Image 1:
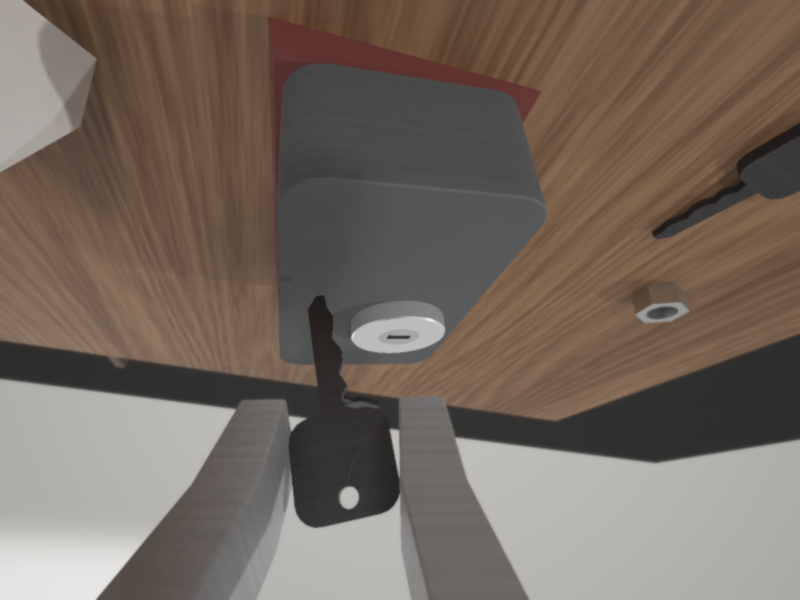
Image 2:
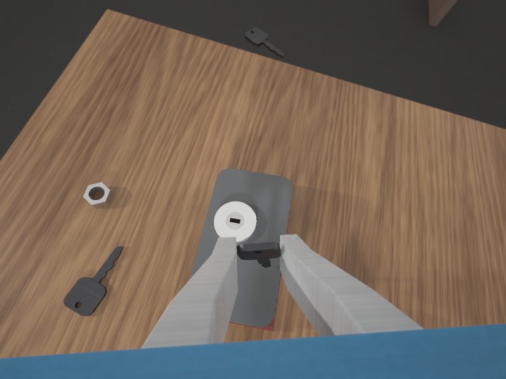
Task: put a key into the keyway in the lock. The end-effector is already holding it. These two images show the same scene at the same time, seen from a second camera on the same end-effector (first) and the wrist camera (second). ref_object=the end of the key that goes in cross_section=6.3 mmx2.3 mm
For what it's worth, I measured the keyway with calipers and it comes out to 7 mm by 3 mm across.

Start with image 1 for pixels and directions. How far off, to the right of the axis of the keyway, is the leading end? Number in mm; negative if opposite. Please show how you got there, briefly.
Leading end at x=320, y=297, keyway at x=398, y=337
Gap along the axis ≈ 0.3 mm
Pushed straight in, it lands at x=320, y=296
Its miss has a component of 74.8 px to the left
Scale that way ≈ 3.78 px/mm
Offset = 74.8 / 3.78 = 19.8 mm
Final answer: -19.8
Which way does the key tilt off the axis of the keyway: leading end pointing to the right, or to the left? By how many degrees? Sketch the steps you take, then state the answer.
Leading end at x=320, y=297
30 mm back along its center line: x=338, y=426
If it were straight, that would be at x=321, y=428
The difference has a component of 17.2 px to the right
At about 4.91 px/mm, that's 17.2 / 4.91 = 3.5 mm
Its back end leans asin(3.5 / 30) = 7° that way, so its leading end points to the left
Final answer: left, 7 degrees
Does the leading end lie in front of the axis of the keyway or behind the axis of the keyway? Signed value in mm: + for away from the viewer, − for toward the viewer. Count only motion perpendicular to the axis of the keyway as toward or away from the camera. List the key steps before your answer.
Image 1: leading end at x=320, y=297, keyway at x=398, y=337
Image 2: leading end at x=266, y=265, keyway at x=235, y=220
Let g be the gap along the axis, d the offset away from image 1's camera, and s the offset to the right in image 1
s ≈ -19.8 mm
In image 1 it looks -10.8 mm out along the axis: 0.93 g + 0.36 d + 0.03 s = -10.8
In image 2 it looks -30.9 mm out along the axis: 0.32 g + 0.92 d + 0.23 s = -30.9
Solving: g = 0.1 mm, d = -28.7 mm
Final answer: -28.7
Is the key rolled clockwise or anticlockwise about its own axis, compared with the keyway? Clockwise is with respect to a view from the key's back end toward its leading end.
anticlockwise
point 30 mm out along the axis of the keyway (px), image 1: x=408, y=441
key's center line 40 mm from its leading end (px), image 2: x=258, y=250
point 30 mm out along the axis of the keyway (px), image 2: x=231, y=203
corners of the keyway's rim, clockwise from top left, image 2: x=230, y=217, x=240, y=219, x=239, y=223, x=229, y=222
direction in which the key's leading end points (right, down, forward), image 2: [0.12, 0.42, 0.90]
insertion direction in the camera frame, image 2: [0.01, 0.41, 0.91]
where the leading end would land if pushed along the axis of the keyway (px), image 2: x=266, y=265
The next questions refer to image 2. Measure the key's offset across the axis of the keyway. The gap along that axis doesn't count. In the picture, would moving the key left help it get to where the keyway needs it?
Yes
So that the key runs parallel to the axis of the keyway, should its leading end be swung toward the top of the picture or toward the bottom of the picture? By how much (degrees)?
up, 1 degree
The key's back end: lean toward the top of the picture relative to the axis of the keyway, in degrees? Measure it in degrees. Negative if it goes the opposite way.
1
